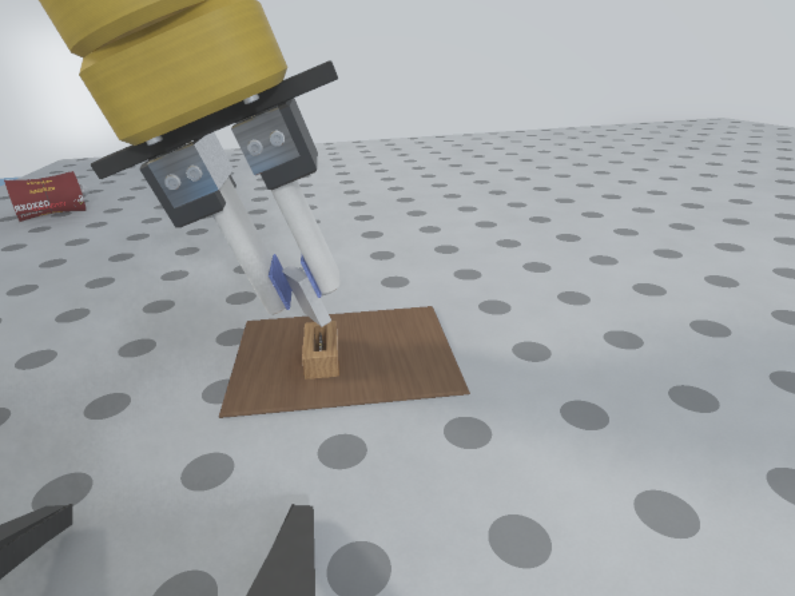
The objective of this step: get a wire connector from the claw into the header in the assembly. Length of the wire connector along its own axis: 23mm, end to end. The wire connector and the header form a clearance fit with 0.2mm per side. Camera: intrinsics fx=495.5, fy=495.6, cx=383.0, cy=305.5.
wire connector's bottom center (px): (317,317)
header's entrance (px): (320,337)
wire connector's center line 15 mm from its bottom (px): (302,288)
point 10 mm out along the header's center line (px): (317,317)
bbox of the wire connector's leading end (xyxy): [304, 307, 332, 327]
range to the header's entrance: 21.2 cm
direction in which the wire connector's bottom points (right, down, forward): [0.35, 0.81, 0.47]

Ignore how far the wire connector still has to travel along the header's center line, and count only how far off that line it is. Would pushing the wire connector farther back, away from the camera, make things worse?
Yes

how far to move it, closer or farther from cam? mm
closer, 7.9 mm
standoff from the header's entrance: 5.9 mm

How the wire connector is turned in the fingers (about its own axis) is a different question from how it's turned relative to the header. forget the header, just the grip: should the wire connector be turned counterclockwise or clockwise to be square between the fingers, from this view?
clockwise

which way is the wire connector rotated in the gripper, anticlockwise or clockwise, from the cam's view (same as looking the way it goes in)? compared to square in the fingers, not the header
anticlockwise

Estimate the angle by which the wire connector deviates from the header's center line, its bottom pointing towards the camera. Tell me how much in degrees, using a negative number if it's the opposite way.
0

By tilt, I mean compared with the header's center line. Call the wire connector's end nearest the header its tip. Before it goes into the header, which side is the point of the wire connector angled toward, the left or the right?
It's angled toward the right.

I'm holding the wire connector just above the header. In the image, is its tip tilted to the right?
Yes

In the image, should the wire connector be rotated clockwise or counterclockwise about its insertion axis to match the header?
clockwise

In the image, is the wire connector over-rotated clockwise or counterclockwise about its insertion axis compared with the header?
counterclockwise
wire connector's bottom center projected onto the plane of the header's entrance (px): (318,328)
